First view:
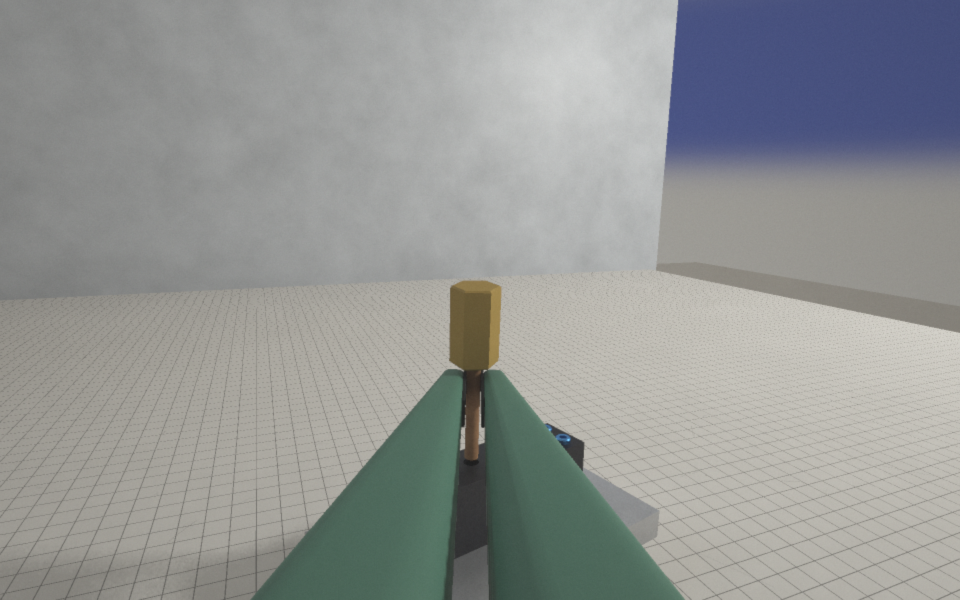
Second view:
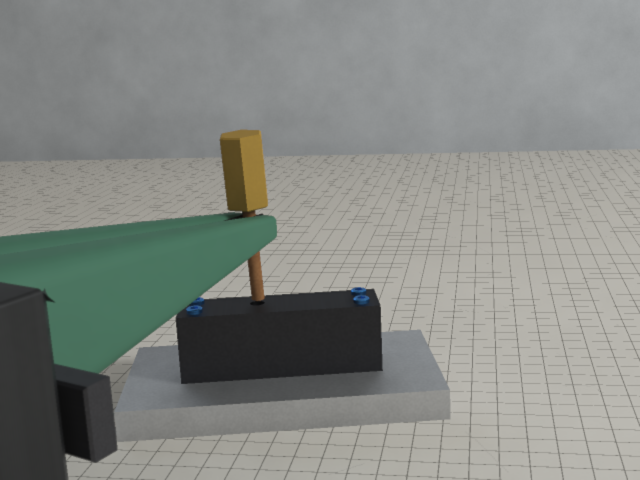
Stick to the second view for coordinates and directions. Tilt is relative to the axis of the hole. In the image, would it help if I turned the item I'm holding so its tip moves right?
No

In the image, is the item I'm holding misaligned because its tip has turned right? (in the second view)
Yes

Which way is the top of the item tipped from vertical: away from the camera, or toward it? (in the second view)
toward
